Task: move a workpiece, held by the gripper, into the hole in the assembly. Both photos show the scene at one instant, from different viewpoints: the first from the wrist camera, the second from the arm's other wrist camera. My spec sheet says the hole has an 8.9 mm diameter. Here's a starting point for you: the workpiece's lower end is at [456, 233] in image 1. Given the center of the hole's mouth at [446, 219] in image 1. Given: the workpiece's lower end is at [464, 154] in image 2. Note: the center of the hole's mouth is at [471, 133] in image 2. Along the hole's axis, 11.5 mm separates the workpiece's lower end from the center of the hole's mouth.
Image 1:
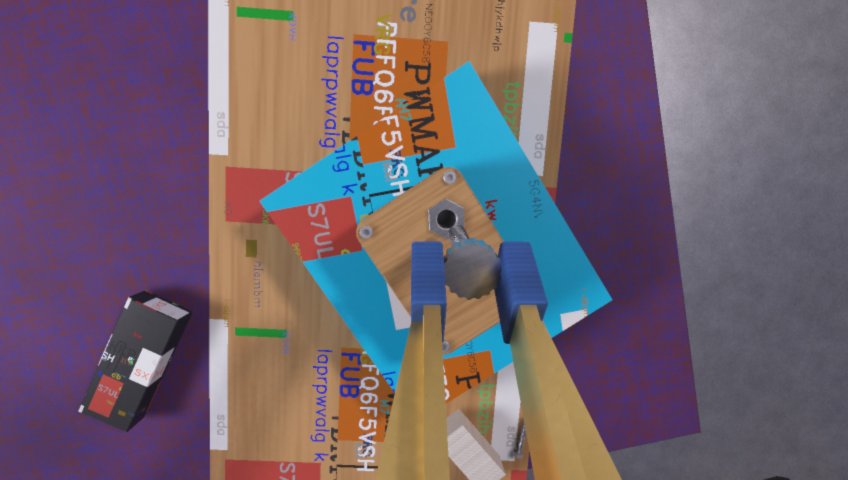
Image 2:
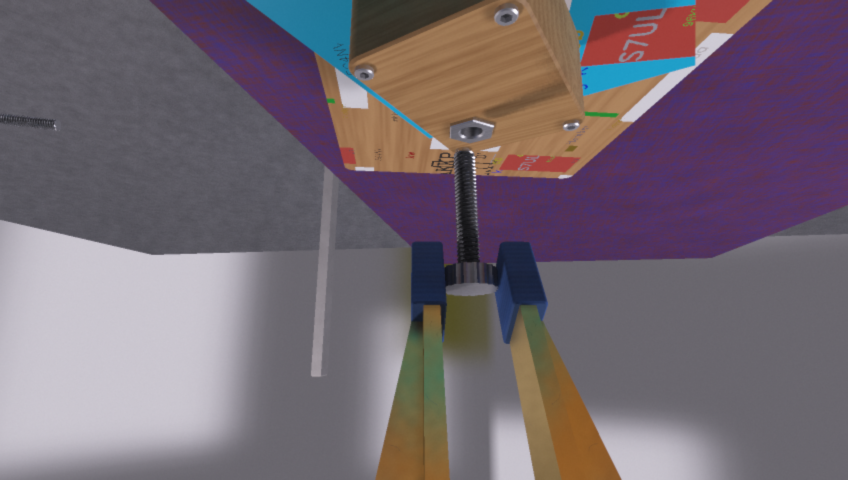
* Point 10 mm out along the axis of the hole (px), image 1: [448, 221]

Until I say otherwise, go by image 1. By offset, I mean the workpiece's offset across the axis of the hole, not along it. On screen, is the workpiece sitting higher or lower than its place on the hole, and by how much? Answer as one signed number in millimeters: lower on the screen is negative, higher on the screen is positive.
-5.1 mm
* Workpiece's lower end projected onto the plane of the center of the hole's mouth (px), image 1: [454, 230]

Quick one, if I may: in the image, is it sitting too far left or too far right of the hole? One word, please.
right

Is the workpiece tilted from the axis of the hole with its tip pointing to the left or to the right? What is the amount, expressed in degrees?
1 deg right

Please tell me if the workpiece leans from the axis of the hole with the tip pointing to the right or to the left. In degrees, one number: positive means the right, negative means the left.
1
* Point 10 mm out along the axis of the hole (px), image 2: [471, 156]
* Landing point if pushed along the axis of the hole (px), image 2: [463, 126]
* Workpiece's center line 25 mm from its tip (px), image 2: [466, 216]

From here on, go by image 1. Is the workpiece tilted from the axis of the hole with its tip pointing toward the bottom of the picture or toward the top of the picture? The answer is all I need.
Up
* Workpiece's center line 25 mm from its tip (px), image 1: [463, 248]
